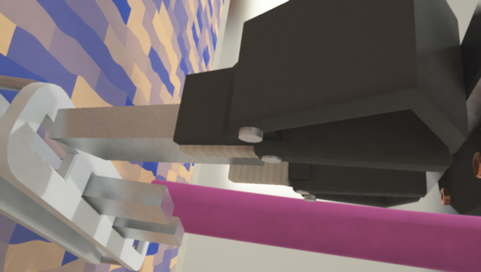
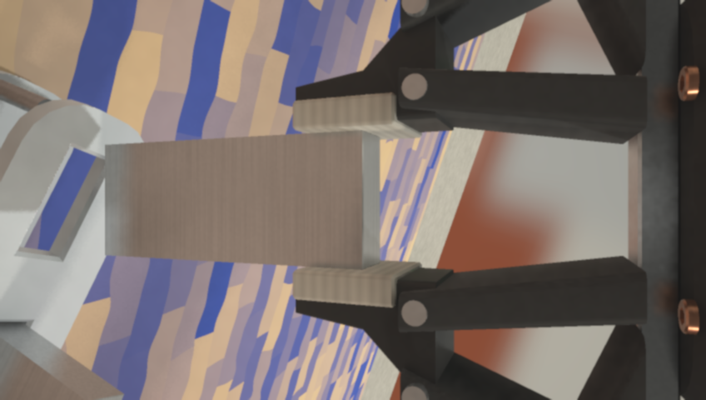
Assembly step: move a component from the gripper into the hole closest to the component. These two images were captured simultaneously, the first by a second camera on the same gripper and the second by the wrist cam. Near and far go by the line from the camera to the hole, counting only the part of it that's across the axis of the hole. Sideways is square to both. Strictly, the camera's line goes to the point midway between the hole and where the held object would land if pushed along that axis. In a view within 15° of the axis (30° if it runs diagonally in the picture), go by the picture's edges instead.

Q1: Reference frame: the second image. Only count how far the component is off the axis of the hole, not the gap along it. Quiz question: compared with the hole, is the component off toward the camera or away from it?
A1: Away from it

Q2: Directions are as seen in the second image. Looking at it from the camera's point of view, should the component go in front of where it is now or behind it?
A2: front

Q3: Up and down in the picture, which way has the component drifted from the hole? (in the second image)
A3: Up

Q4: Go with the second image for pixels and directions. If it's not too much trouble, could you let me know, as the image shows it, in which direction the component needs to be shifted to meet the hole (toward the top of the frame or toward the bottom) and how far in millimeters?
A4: Toward the bottom of the frame, 7.4 mm

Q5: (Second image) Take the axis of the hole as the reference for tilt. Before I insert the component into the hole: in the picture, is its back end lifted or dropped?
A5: Lifted

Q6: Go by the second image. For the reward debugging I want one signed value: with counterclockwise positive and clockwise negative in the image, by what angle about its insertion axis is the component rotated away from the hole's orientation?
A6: 14°
